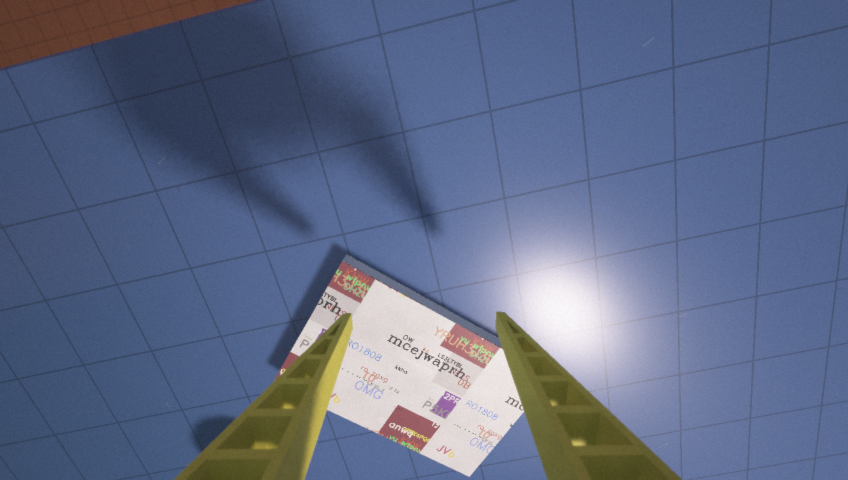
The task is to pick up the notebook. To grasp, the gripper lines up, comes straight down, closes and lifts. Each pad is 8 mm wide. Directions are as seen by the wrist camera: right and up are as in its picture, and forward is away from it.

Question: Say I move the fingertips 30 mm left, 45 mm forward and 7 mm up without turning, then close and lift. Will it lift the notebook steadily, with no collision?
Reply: No.
